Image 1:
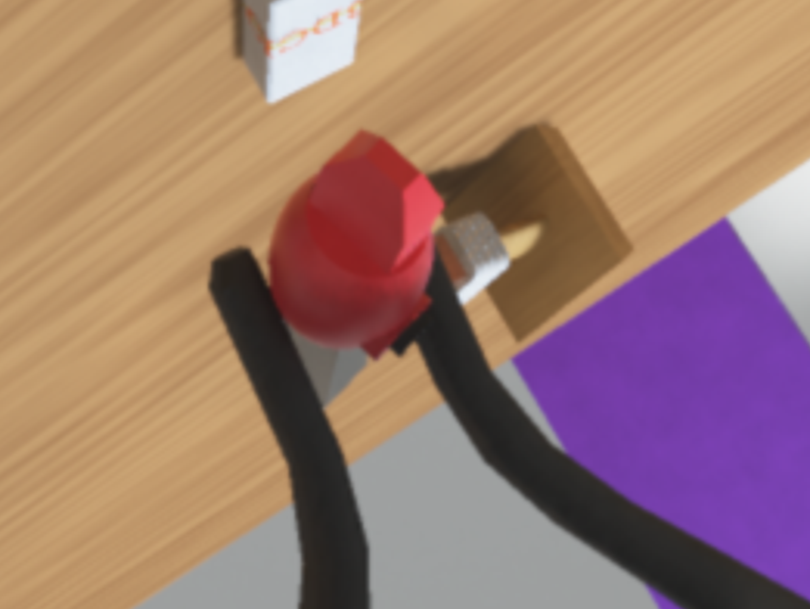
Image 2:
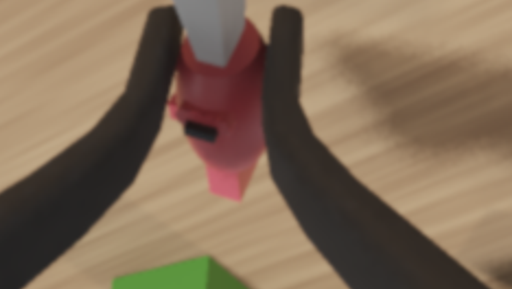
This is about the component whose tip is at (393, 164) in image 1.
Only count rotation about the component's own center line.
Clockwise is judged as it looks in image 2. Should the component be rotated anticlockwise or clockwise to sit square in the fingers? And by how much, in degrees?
18 deg anticlockwise

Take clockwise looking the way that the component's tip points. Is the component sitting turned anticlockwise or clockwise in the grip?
clockwise

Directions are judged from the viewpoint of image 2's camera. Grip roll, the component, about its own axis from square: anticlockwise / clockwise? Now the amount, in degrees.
18 deg clockwise

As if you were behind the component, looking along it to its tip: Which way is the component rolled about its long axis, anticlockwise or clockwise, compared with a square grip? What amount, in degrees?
18 deg clockwise
